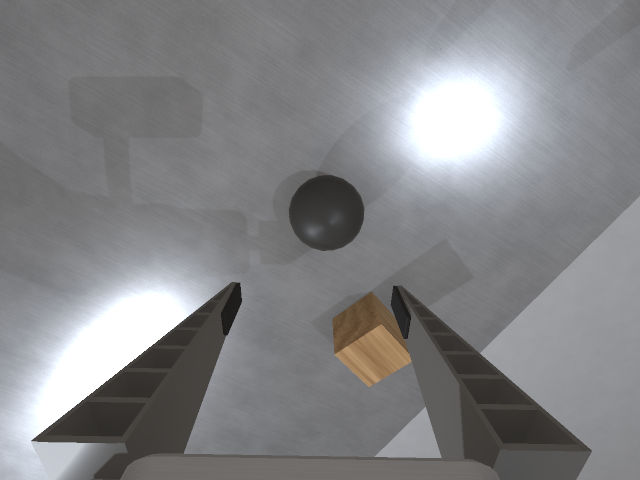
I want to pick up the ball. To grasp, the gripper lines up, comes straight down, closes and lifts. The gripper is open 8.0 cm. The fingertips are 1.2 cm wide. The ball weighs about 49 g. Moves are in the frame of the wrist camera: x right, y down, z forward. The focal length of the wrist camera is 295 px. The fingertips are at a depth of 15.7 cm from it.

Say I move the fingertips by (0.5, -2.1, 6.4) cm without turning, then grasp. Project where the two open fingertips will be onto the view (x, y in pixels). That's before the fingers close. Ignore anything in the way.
(270, 248) and (377, 250)

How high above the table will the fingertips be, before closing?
2.9 cm

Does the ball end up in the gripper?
No

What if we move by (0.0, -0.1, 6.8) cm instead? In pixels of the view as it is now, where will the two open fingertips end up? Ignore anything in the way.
(265, 275) and (370, 277)

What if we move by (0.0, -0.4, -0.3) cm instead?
(239, 284) and (393, 287)
